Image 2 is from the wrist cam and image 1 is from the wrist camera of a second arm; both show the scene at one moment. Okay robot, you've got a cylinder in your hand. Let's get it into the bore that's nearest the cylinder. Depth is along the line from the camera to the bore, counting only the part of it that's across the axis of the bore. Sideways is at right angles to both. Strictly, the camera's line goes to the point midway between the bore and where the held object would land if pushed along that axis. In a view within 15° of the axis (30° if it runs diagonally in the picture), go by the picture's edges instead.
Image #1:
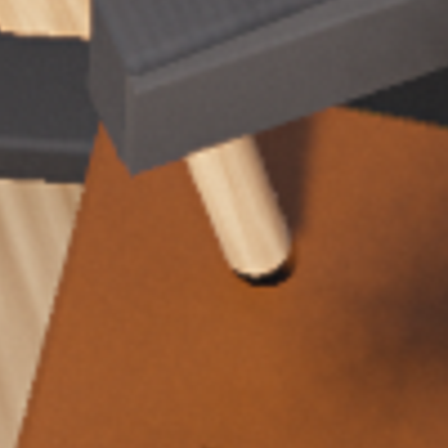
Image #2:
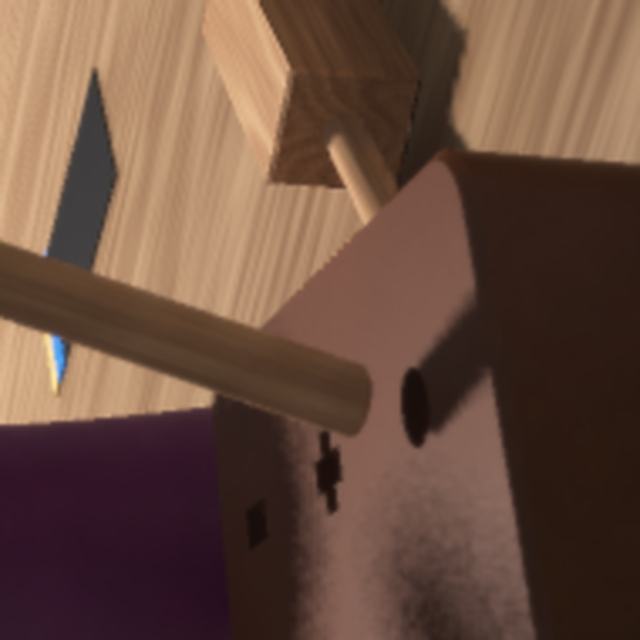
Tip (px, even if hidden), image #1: (258, 248)
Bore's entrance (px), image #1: (264, 256)
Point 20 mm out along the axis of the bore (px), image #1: (274, 129)
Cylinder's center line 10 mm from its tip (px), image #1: (231, 177)
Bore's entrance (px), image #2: (414, 407)
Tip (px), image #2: (361, 403)
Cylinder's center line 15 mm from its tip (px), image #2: (155, 332)
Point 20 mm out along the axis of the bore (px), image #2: (133, 386)
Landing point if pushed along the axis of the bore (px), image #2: (408, 406)
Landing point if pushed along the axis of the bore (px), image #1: (257, 268)
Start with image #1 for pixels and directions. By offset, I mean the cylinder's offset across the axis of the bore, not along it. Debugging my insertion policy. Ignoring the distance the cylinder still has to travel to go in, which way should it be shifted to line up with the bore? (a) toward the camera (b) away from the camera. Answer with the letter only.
b
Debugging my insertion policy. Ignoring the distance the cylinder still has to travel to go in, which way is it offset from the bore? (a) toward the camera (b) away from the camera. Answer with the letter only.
a
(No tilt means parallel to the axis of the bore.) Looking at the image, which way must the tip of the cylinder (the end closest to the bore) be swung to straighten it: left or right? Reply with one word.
left
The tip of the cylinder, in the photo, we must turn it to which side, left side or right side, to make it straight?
left
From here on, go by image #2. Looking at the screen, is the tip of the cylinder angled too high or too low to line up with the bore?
Too low
